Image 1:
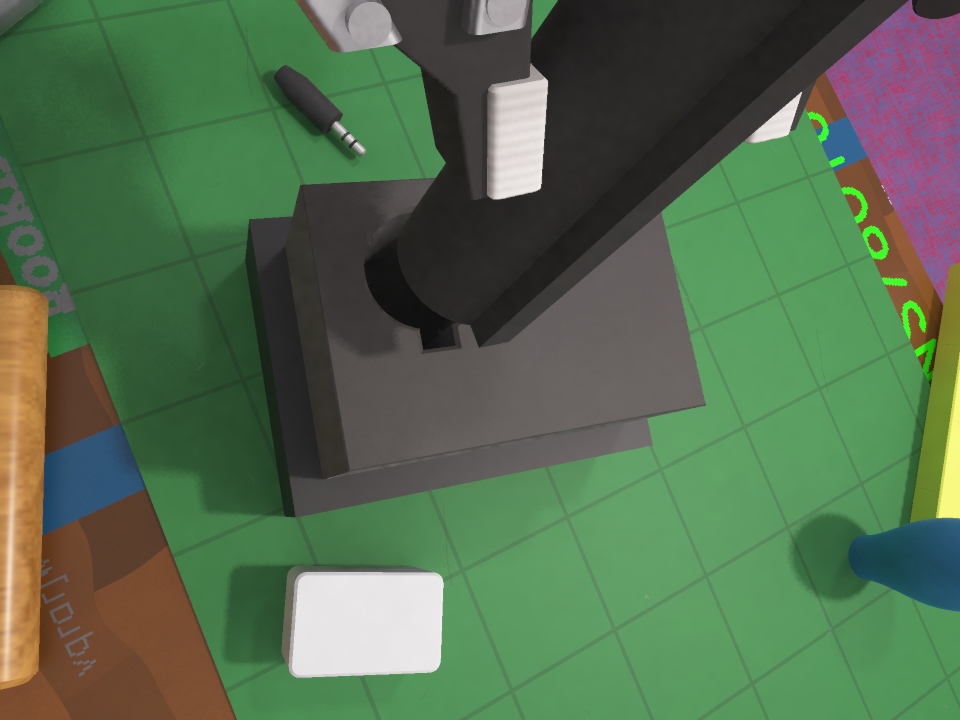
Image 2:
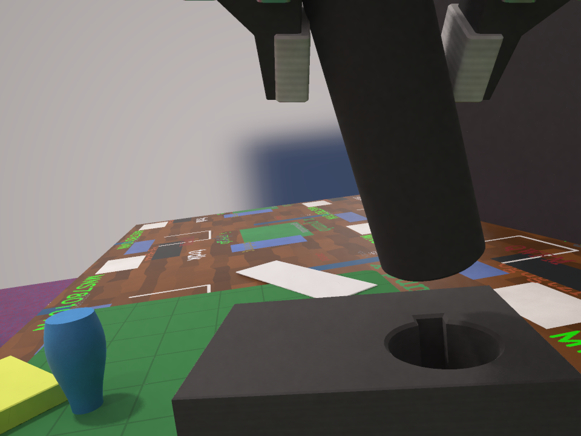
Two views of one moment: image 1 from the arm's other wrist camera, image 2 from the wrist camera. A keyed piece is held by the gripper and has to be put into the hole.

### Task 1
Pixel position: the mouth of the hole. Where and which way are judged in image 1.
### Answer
[426, 268]
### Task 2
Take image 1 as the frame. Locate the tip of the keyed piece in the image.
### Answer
[459, 266]
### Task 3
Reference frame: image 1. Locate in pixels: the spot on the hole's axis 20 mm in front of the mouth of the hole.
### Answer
[451, 239]
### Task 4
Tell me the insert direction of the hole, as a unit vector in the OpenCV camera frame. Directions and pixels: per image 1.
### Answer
[-0.32, 0.18, 0.93]
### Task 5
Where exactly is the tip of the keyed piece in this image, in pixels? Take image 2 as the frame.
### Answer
[431, 256]
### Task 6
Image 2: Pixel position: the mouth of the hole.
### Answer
[442, 341]
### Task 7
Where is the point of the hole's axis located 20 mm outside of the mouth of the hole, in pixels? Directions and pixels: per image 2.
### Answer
[437, 267]
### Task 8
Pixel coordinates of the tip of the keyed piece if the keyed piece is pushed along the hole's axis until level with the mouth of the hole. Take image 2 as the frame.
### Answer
[437, 331]
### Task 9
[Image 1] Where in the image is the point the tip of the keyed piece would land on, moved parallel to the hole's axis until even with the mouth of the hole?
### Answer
[431, 294]
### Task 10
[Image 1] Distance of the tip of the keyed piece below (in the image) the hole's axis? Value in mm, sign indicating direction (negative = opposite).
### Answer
6.0
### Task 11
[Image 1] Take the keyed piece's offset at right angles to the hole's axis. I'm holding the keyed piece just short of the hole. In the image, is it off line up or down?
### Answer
down
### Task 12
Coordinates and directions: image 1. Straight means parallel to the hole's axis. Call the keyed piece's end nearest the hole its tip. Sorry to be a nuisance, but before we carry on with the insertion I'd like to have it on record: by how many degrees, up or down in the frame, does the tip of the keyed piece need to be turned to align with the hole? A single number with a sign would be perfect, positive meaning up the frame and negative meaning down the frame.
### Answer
+13°
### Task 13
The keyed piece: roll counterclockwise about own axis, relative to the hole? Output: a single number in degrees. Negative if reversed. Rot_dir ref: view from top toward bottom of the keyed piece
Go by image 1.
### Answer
6
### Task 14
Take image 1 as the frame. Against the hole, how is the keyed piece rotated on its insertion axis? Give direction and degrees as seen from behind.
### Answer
Anticlockwise 6°
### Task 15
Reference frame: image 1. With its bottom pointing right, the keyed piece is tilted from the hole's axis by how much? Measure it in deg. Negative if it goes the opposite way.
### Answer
-9
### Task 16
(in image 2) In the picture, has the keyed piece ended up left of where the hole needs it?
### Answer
Yes
